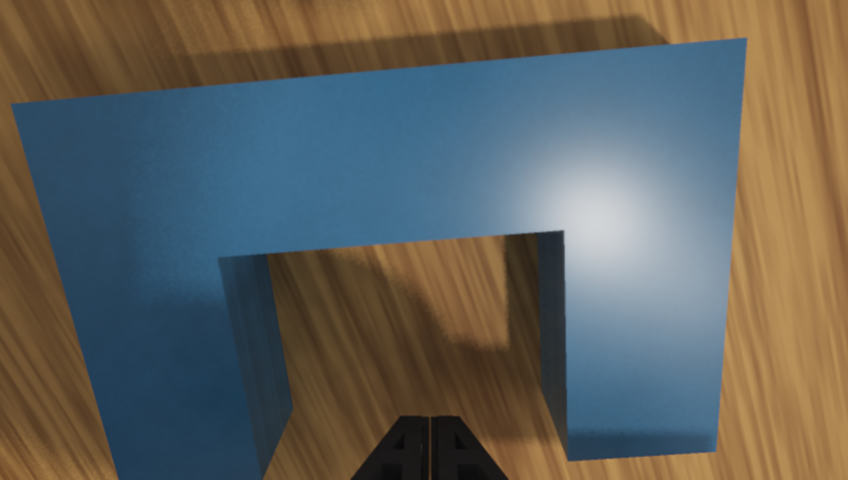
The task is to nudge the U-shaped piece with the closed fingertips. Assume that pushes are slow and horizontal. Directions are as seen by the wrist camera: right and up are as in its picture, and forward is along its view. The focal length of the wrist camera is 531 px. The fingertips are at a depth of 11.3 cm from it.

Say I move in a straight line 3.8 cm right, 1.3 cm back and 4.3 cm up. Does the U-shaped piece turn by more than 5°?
Yes.
